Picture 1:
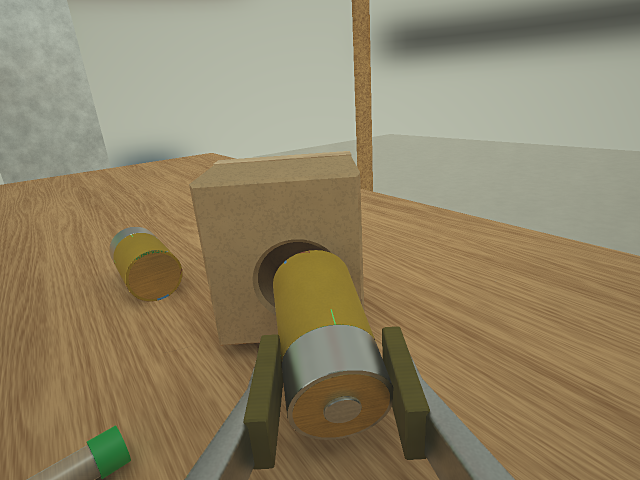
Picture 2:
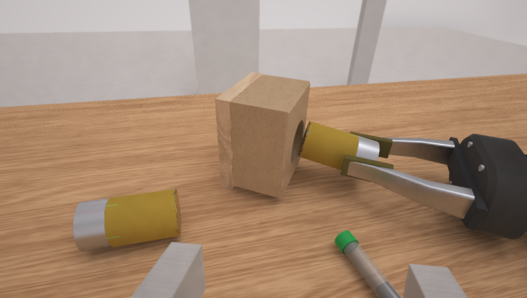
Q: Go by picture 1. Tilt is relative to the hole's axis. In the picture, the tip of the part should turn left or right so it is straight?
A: right
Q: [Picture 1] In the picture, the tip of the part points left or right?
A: left
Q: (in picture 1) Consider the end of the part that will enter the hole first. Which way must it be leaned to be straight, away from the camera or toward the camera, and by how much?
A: Away from the camera, 11°
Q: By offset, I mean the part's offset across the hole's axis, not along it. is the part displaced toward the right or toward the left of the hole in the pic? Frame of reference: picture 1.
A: toward the right
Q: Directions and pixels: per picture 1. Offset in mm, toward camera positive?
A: 2.2 mm
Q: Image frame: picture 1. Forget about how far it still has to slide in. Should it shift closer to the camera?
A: No
